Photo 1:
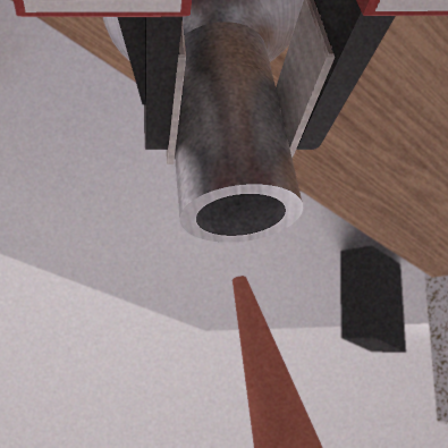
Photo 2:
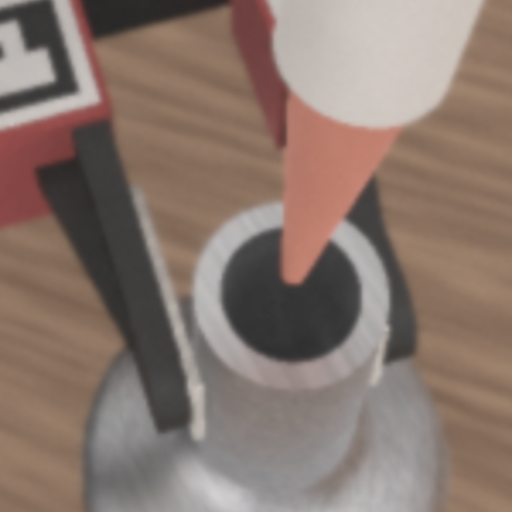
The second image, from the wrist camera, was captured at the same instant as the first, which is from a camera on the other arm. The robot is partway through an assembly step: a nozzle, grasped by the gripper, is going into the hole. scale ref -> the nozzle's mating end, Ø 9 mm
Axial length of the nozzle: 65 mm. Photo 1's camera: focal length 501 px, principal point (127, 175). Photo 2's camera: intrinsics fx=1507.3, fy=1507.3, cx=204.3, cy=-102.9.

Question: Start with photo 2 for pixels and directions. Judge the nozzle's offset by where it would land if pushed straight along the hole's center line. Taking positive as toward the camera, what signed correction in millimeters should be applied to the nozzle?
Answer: -2 mm
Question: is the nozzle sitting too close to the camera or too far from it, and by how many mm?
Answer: too close to the camera, 2 mm
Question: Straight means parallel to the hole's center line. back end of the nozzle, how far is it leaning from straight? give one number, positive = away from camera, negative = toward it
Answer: +6°
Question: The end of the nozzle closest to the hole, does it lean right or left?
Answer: It leans left.
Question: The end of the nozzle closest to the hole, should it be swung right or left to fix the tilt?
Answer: It should be swung right.
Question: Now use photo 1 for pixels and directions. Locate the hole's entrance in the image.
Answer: (240, 216)
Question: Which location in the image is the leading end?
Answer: (239, 279)
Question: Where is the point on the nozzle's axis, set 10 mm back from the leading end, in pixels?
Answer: (262, 359)
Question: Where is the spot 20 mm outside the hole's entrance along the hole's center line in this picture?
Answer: (264, 377)
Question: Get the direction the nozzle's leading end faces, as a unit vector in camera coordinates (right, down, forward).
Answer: [-0.13, -0.80, 0.59]
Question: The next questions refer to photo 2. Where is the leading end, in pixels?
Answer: (292, 273)
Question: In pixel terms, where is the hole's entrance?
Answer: (291, 292)
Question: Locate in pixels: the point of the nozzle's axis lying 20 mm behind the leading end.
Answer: (338, 127)
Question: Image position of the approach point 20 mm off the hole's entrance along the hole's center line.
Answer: (309, 182)
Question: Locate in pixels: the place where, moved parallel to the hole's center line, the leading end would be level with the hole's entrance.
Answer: (286, 313)
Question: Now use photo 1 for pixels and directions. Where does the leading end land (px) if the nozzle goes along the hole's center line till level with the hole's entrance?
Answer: (231, 221)
